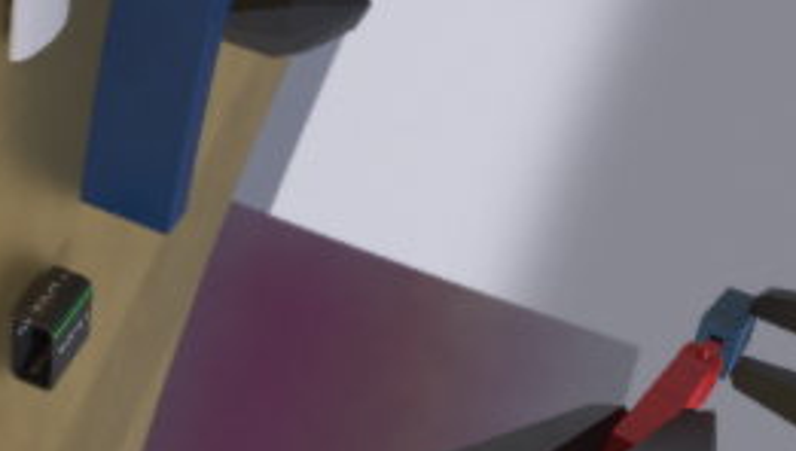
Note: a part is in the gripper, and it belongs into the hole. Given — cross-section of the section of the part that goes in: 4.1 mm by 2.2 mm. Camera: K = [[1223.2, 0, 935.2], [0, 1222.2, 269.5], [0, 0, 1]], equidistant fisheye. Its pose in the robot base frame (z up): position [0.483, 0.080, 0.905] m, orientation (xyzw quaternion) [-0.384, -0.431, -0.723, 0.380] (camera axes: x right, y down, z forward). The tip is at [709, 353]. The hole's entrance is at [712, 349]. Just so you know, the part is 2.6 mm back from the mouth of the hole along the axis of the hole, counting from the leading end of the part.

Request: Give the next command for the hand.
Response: Roll the part 6° counterclockwise, as seen from its rear end. Then push it straight in.

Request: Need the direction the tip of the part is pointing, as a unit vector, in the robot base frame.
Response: [0.06, 0.96, 0.28]

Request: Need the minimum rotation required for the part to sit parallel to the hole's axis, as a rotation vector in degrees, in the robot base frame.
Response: [0, 0, 0]

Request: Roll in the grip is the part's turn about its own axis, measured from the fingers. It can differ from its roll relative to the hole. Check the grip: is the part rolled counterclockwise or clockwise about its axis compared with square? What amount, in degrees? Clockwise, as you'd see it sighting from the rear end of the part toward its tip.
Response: Can't tell exactly from this view: probably between 38° clockwise and 10° clockwise. A closer look or another angle would help.

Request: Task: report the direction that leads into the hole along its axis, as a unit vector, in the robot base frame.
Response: [0.05, 0.96, 0.28]

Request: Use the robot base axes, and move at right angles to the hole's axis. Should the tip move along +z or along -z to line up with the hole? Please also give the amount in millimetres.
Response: 0.0 mm

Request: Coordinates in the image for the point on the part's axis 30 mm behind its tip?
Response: [665, 412]

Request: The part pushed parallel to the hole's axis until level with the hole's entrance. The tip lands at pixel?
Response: [713, 348]
